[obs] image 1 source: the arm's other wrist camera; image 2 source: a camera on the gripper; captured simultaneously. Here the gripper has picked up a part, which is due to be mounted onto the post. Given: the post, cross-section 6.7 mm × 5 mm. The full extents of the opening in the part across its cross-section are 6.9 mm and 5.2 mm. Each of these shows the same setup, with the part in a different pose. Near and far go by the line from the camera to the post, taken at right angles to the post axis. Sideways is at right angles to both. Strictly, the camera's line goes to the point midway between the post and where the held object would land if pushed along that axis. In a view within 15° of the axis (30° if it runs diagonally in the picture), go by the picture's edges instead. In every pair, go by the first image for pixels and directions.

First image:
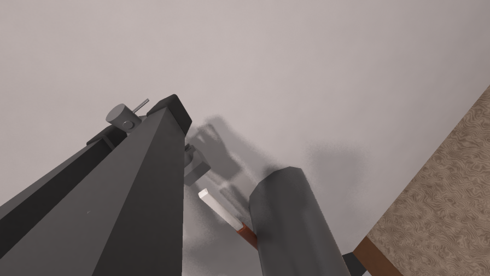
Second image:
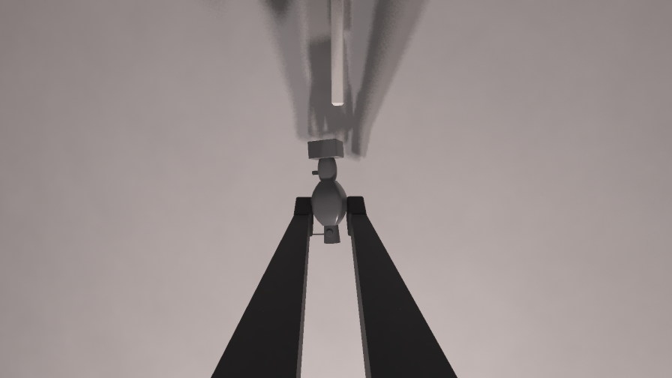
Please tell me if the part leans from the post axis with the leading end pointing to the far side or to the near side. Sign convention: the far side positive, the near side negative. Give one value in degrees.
6

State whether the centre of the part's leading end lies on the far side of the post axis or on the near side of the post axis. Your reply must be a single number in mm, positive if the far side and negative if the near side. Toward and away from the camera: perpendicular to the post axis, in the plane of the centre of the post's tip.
-2

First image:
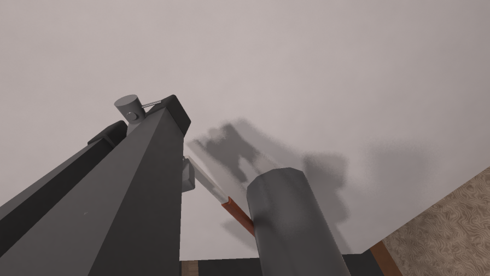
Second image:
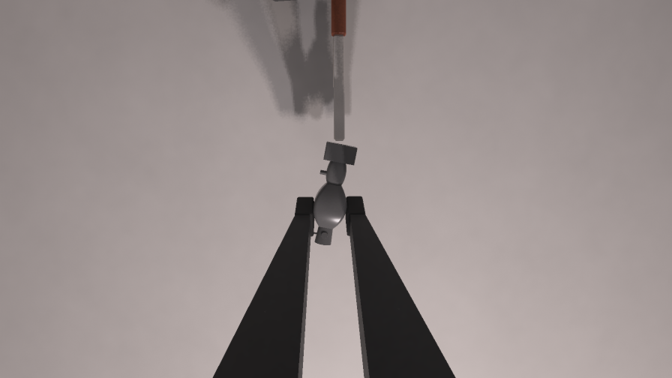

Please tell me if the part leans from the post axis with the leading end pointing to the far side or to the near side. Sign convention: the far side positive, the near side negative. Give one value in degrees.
5

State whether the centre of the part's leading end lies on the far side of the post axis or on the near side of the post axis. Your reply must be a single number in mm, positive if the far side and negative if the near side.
-17
